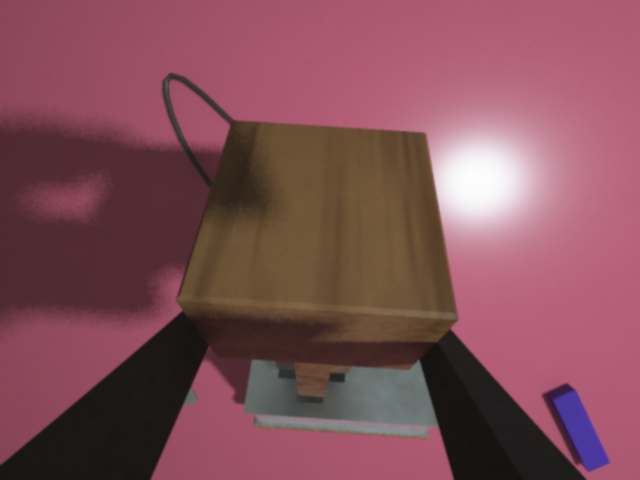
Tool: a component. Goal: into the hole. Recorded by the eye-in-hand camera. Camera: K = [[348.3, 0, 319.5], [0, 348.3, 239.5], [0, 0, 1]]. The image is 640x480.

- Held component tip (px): [313, 358]
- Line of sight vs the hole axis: 14°
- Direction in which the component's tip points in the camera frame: [-0.03, 0.56, 0.83]
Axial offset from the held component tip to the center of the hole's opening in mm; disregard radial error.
Unclear from nearly end-on: probably 8 to 33 mm. A look from the side would settle it.
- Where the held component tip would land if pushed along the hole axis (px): [312, 370]
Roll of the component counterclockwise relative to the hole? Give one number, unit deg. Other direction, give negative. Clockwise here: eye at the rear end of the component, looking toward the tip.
0
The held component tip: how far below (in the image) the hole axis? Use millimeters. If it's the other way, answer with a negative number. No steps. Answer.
2.1
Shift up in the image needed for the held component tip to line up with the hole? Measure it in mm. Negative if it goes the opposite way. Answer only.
2.1
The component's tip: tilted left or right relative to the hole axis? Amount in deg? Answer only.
0°
